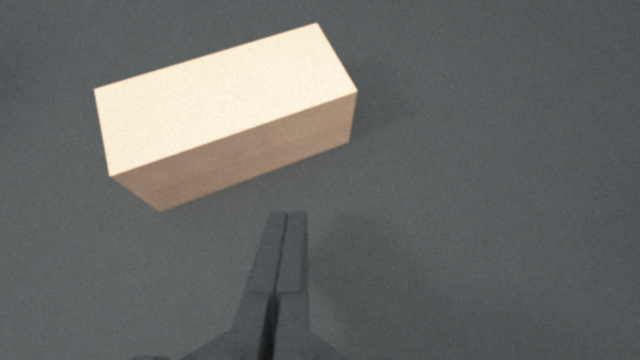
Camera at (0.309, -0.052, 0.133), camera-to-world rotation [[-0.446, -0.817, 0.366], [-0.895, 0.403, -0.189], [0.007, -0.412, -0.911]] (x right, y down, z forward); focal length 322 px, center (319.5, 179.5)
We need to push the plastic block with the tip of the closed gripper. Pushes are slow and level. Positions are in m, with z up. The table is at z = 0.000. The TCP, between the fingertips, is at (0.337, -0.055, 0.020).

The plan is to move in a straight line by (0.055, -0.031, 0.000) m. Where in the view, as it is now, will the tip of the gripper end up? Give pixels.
(301, 98)

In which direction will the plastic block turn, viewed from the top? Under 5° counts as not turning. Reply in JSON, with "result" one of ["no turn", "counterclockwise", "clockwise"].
{"result": "counterclockwise"}

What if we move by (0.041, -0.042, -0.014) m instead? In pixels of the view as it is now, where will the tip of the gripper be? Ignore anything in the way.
(338, 130)

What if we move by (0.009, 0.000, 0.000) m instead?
(279, 221)

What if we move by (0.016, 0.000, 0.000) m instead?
(272, 205)

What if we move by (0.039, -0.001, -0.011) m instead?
(256, 166)

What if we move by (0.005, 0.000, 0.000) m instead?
(283, 229)
